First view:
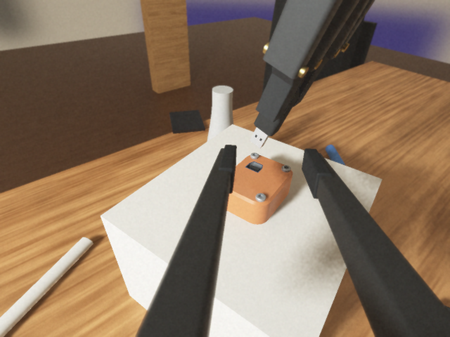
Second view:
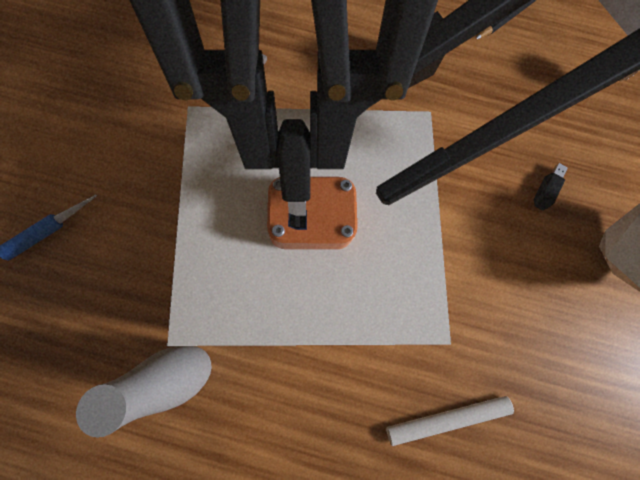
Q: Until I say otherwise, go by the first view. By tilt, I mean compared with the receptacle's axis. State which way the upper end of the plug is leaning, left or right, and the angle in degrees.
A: Right, 18 degrees
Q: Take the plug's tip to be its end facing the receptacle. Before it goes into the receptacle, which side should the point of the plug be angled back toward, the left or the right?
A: It should be angled back toward the right.
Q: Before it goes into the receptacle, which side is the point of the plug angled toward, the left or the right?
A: It's angled toward the left.
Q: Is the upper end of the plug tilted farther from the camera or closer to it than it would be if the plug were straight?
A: closer
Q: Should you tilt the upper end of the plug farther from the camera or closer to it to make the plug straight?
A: farther
